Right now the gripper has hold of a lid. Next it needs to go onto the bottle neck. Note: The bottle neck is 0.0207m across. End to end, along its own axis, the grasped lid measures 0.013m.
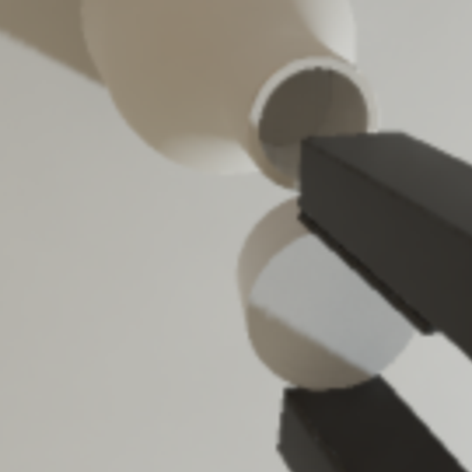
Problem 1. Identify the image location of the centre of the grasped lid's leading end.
(318, 269)

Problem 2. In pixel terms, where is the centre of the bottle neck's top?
(314, 125)

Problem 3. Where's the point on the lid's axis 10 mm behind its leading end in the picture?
(331, 301)

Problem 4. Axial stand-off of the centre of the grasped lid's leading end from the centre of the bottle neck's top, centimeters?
0.6 cm

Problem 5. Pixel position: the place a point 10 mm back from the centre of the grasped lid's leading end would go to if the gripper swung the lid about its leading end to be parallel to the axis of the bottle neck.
(340, 299)

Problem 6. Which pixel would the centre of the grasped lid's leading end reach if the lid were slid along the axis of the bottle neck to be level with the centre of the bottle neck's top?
(306, 252)

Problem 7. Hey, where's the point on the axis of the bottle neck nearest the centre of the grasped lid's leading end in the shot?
(328, 137)

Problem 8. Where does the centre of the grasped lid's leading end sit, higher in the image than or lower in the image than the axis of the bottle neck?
Lower

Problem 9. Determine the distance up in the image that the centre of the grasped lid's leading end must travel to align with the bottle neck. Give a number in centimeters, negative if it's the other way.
+2.0

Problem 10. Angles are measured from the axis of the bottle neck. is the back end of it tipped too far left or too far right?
left

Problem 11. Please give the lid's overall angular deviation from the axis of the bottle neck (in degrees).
7 degrees
